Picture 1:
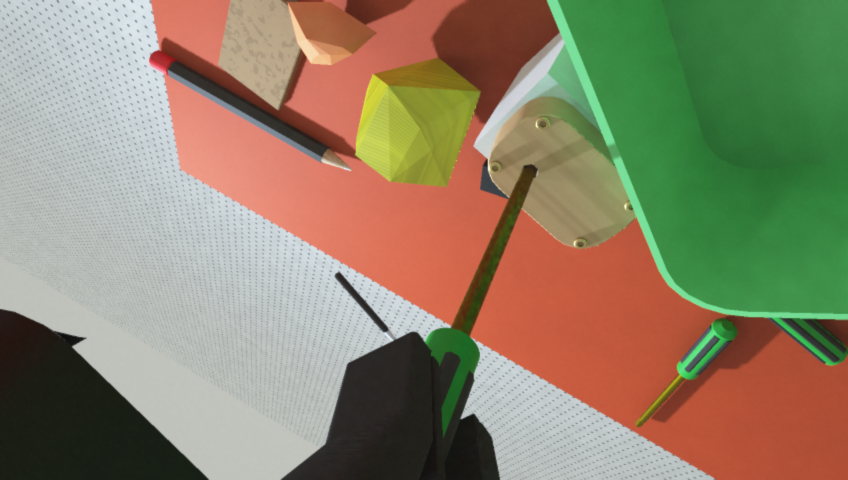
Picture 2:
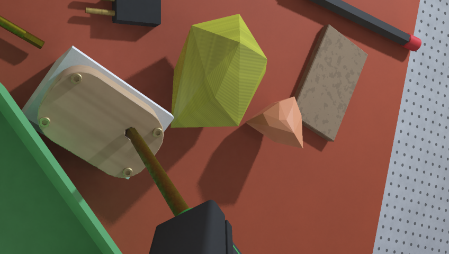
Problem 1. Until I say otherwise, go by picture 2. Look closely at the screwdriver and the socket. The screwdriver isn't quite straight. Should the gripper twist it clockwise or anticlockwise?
anticlockwise
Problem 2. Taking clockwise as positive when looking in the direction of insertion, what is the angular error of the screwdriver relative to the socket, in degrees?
20°
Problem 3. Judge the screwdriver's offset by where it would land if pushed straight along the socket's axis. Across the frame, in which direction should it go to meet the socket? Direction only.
left
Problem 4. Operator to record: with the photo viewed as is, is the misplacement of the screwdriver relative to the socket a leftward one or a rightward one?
Rightward
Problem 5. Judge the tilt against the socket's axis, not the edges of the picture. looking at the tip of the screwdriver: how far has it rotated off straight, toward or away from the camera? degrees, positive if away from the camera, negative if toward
-2°
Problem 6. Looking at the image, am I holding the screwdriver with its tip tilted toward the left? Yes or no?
Yes
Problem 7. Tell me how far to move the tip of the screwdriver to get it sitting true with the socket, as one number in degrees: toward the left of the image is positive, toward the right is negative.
-5°
